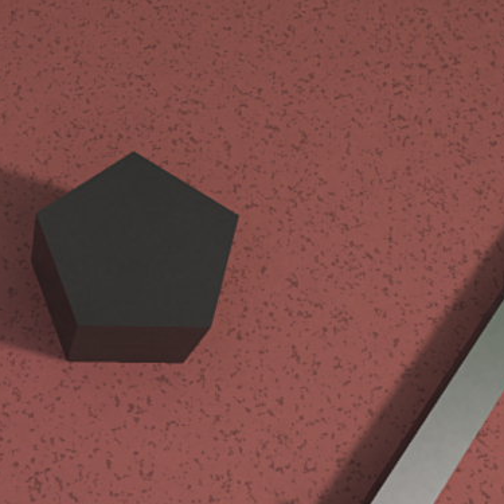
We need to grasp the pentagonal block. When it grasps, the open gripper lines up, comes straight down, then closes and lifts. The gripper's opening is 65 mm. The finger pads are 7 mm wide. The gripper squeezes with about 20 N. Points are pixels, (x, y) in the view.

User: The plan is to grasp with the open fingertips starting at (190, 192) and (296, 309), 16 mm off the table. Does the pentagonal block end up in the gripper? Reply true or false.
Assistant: false
